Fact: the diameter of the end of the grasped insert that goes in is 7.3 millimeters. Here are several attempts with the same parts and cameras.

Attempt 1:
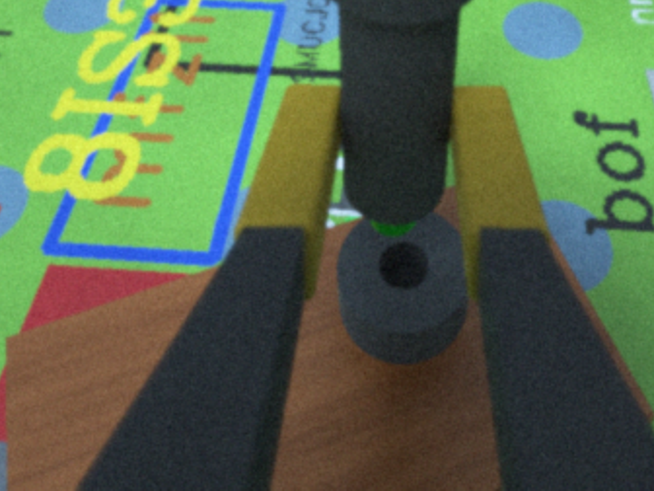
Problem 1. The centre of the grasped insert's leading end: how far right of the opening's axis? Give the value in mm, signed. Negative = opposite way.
-1.7

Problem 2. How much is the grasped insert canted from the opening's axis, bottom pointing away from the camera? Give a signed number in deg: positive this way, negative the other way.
-1

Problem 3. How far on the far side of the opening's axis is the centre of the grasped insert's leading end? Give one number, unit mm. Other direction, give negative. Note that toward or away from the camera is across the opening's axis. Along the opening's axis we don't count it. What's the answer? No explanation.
+0.8

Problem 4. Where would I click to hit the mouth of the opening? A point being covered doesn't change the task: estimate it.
(404, 265)

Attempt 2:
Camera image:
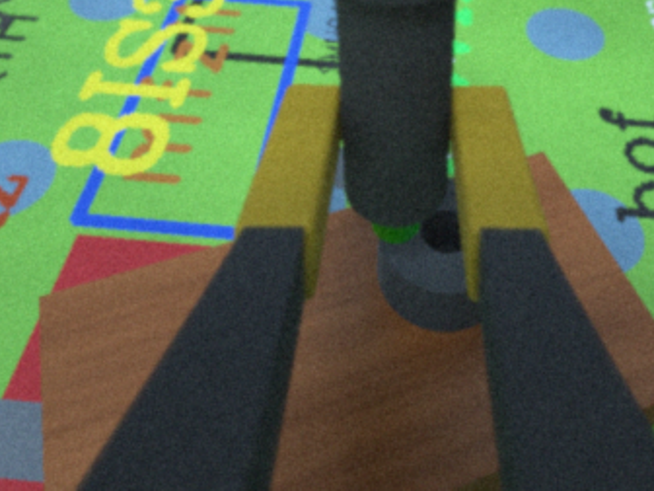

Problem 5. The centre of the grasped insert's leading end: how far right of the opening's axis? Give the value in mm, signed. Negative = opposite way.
-8.0

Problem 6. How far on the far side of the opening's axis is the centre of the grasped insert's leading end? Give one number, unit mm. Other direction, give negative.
-5.5

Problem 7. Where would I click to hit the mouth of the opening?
(446, 231)
